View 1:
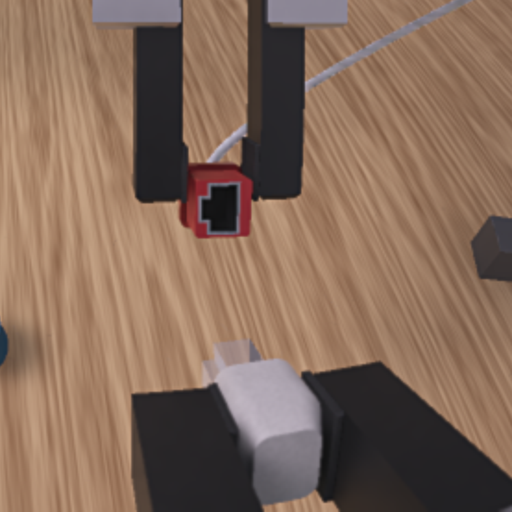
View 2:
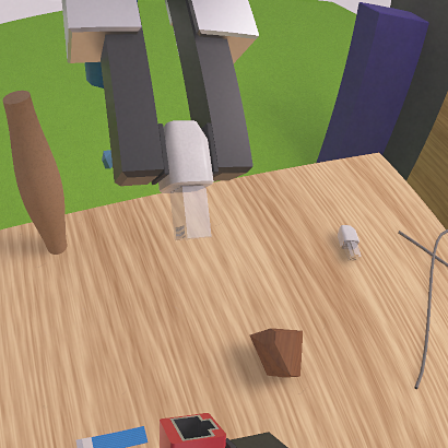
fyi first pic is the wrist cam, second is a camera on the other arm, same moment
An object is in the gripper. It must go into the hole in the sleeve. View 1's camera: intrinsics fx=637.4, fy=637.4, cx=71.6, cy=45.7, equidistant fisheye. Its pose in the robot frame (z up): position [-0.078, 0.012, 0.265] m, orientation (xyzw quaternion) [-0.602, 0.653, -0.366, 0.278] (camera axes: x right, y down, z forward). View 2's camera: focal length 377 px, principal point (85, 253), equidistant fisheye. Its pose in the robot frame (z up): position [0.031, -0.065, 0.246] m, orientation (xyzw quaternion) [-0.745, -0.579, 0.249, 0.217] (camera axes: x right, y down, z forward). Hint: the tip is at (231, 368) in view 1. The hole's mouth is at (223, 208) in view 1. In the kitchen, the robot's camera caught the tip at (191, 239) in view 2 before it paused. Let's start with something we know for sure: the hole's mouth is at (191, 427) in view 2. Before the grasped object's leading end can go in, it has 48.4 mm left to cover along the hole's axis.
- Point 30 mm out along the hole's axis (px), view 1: (251, 237)
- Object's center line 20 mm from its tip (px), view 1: (260, 420)
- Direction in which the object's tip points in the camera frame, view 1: [0.00, 0.06, 1.00]
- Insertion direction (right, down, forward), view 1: [0.04, 0.05, 1.00]
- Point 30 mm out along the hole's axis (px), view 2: (192, 314)
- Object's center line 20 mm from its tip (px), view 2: (183, 172)
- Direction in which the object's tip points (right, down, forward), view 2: [0.09, 1.00, 0.00]
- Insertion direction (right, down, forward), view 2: [0.05, 1.00, 0.00]
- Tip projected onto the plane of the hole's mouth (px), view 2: (194, 396)
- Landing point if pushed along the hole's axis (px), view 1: (194, 287)

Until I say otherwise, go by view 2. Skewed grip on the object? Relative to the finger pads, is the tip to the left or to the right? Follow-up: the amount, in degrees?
0°

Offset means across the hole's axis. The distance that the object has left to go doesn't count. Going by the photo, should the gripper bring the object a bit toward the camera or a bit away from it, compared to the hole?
A bit toward the camera, 21.6 mm.

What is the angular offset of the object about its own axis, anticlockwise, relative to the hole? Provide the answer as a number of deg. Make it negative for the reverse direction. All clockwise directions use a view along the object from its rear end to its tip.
4
